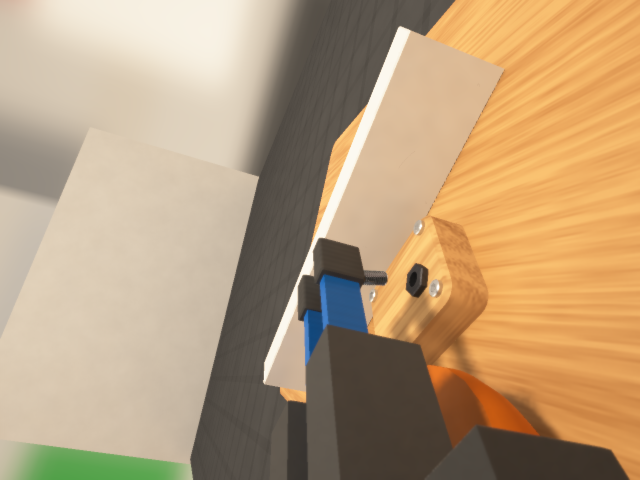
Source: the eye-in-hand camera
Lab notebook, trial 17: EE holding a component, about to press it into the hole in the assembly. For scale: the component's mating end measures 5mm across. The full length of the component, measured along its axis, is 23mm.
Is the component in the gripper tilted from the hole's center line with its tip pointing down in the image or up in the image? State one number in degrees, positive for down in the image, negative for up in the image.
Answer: -10

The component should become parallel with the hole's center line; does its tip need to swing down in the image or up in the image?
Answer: Down

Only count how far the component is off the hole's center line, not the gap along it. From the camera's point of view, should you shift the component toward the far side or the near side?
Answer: The far side

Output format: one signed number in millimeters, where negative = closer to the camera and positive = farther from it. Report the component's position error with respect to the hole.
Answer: -4

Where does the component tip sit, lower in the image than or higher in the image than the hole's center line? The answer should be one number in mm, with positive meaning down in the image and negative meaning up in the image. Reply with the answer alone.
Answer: 2

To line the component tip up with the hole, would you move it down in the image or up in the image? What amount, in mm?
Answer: Up, 2 mm

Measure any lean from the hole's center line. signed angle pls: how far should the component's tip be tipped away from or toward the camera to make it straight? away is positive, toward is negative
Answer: -15°

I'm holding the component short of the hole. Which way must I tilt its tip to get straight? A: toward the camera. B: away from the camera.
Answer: A

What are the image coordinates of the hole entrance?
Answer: (413, 279)

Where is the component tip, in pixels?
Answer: (383, 278)

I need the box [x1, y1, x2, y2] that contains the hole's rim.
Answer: [409, 271, 417, 286]

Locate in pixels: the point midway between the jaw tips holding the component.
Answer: (327, 267)

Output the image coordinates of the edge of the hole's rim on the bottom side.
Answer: (411, 286)

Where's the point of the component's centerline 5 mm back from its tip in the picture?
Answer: (371, 277)

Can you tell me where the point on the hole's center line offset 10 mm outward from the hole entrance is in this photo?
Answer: (386, 272)

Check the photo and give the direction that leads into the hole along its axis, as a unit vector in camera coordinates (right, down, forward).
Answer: [0.94, 0.25, 0.23]

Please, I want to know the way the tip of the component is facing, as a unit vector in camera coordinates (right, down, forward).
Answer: [0.88, 0.07, 0.47]

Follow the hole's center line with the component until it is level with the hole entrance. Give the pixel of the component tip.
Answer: (416, 286)
